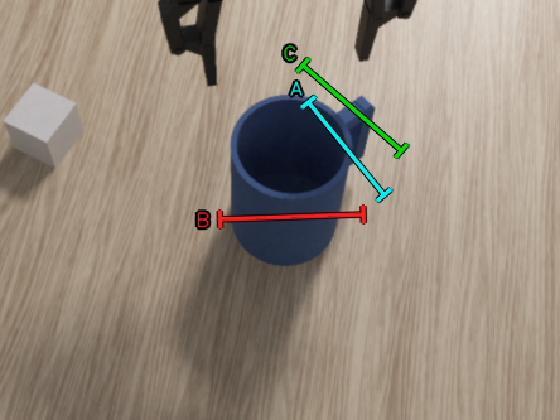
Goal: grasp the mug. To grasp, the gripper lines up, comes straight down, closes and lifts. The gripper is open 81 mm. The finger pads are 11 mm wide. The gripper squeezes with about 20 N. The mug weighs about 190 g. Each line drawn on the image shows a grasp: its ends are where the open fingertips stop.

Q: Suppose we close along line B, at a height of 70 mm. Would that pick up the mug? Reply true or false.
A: false
